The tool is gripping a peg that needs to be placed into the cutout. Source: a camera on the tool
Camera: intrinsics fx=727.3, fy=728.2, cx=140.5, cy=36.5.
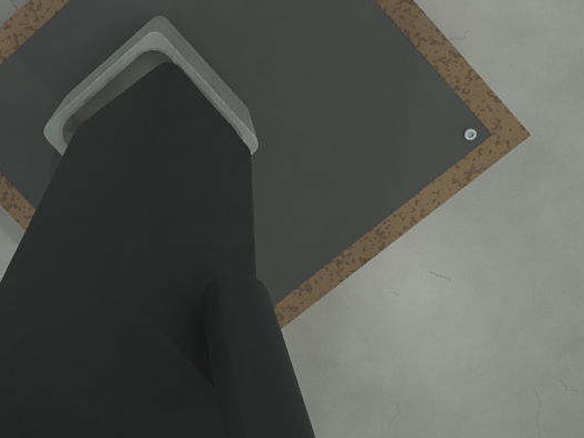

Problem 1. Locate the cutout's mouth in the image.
[149, 138]
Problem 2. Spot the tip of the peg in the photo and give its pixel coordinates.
[161, 145]
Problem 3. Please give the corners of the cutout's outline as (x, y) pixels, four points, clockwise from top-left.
[53, 132], [154, 41], [248, 144], [145, 230]
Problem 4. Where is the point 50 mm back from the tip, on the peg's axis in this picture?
[138, 251]
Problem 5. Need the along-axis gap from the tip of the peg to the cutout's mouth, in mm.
15.9 mm
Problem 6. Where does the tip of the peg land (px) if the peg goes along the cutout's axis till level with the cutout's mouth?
[163, 128]
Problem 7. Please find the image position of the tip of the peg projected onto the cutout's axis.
[146, 155]
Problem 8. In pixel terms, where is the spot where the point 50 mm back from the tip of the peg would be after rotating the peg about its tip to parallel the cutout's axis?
[152, 220]
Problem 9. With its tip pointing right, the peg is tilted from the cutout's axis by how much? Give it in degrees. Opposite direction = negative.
2
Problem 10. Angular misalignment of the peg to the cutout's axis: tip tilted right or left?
right
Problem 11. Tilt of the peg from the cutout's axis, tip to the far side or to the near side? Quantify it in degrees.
near side, 9 degrees
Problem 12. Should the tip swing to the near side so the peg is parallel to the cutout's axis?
no
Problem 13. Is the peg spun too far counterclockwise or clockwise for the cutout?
Clockwise
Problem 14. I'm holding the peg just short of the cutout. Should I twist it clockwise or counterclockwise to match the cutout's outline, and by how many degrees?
Counterclockwise, 3 degrees.
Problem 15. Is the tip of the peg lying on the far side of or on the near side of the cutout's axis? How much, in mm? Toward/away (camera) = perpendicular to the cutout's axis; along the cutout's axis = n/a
near side, 3.5 mm
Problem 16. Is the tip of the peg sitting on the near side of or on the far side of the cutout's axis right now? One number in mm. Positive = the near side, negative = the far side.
3.5
